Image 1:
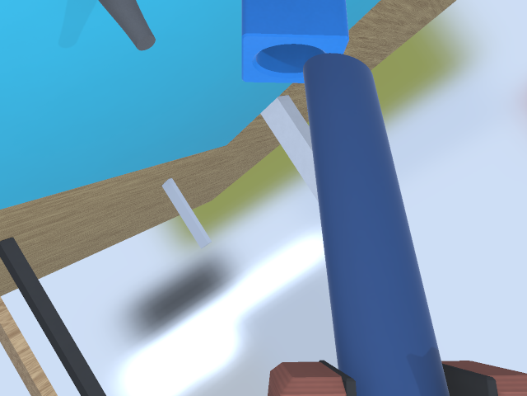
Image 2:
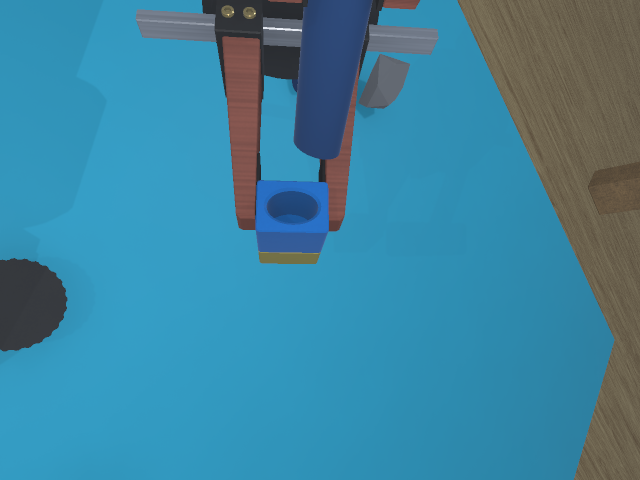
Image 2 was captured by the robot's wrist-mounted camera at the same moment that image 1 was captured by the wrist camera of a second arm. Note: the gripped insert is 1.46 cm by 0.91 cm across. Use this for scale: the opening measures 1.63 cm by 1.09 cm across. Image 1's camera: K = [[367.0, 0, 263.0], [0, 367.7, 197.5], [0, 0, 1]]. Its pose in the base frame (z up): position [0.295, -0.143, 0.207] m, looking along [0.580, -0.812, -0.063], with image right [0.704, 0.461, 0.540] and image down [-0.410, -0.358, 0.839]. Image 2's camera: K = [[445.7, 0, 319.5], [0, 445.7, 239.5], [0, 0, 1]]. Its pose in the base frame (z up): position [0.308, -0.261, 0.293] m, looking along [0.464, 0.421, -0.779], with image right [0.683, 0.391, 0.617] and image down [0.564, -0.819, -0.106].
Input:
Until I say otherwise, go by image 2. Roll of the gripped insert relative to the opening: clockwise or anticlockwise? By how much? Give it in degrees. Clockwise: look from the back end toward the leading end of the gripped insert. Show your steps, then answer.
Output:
Across its leading end, its midline runs from (296, 139) to (336, 155)
Matched to the opening, that would run from (295, 146) to (337, 148)
So it's rolled about 25° clockwise
Answer: Clockwise, 25°

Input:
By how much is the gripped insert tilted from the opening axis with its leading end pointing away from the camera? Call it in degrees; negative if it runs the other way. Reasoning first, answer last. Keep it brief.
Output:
If it were straight, the gripped insert would be seen about 29° from end-on
It's seen about 42° from end-on
Its back end leans 42 - 29 = 13° further from the camera, so its leading end points nearer to the camera
Answer: -13

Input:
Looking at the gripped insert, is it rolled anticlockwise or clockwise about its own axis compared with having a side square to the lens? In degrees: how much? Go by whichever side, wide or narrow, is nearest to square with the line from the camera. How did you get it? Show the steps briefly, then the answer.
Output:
Across its leading end, its midline runs from (296, 139) to (336, 155)
Square to the camera, that would run from (295, 144) to (337, 150)
So it's rolled about 17° clockwise
Answer: Clockwise, 17°

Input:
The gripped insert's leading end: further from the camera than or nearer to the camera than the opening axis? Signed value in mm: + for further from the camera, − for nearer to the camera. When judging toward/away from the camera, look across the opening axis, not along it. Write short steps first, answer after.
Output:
Image 2: leading end at (316, 147), opening at (292, 205)
Image 1: leading end at (338, 72), opening at (291, 62)
Let g be the gap along the axis, d the offset away from image 2's camera, and s the offset to the right in image 2
s ≈ 4.5 mm
In image 2 it looks 18.0 mm out along the axis: 0.37 g + 0.93 d - 0.04 s = 18.0
In image 1 it looks 2.4 mm out along the axis: 0.81 g - 0.56 d + 0.17 s = 2.4
Solving: g = 12.2 mm, d = 14.7 mm
Answer: 14.7
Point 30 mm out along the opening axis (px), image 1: (296, 187)
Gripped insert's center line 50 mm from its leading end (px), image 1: (391, 371)
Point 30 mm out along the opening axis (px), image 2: (297, 161)
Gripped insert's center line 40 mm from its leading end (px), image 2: (333, 26)
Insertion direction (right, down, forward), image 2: [-0.10, 0.30, 0.95]
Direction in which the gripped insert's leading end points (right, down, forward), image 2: [-0.10, 0.49, 0.86]
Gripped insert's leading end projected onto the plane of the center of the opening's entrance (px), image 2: (313, 166)
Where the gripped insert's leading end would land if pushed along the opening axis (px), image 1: (333, 17)

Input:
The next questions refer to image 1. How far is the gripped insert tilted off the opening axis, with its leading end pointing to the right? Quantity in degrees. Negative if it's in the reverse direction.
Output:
-3

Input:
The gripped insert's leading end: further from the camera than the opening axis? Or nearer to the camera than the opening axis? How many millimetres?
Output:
Nearer, 12.3 mm

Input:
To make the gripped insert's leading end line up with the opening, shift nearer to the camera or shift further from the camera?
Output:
Further
